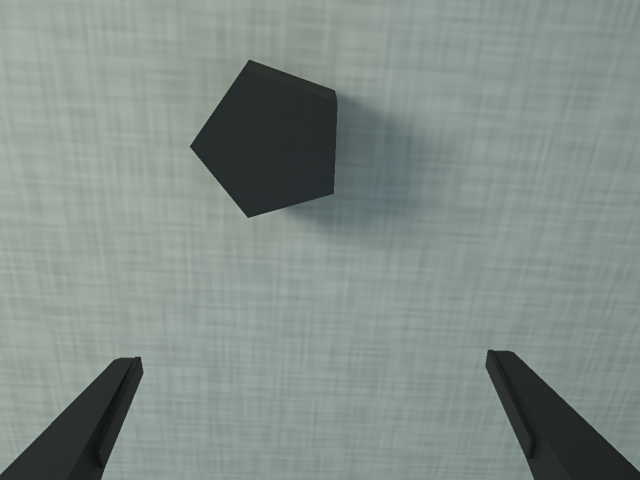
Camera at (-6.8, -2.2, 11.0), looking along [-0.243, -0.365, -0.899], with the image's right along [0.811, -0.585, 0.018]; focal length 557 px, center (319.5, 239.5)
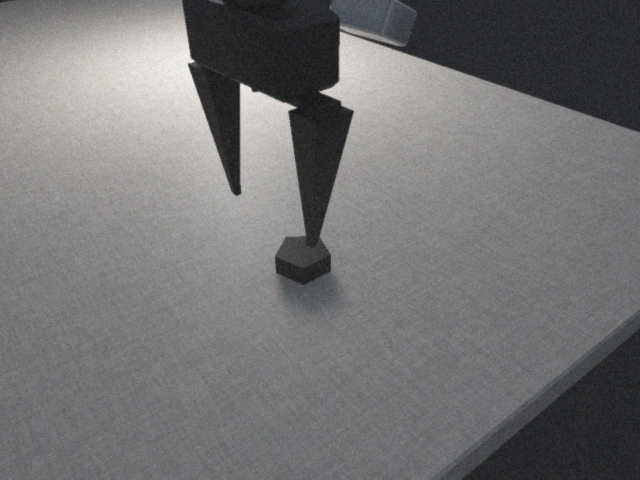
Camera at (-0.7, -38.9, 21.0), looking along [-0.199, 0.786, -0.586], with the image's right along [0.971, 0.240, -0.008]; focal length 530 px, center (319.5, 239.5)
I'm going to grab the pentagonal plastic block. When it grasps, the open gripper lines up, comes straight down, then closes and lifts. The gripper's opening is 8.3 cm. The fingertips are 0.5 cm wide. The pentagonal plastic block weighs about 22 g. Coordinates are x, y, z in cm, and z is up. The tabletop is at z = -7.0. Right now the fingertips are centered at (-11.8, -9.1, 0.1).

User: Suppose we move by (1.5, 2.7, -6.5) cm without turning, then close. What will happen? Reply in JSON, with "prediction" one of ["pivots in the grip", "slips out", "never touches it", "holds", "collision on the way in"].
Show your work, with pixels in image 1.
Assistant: Open fingertips: (172, 160) and (430, 156)
Their height above the table: 0.7 cm
Way in: clear.
The fingers overlap it by 1.1 cm from their tips.
Width at the pads: 3.8 cm
Once gripped, the pads press on it about 20° from head-on.
Weight: about 22 g
Center of mass: (272, 140), 0.7 cm horizontally from the middle of where it's gripped
The pads can hold that.
Answer: {"prediction": "holds"}

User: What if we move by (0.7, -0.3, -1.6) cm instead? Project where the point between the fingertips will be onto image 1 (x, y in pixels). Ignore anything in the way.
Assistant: (343, 317)

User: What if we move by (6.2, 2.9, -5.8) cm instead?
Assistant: (424, 66)

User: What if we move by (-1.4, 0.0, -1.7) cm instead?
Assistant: (270, 346)

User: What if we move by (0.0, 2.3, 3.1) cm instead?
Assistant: (240, 389)

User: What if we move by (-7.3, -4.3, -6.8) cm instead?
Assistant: (231, 408)

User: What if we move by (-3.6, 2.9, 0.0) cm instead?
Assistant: (118, 354)

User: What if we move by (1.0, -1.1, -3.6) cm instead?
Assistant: (363, 293)
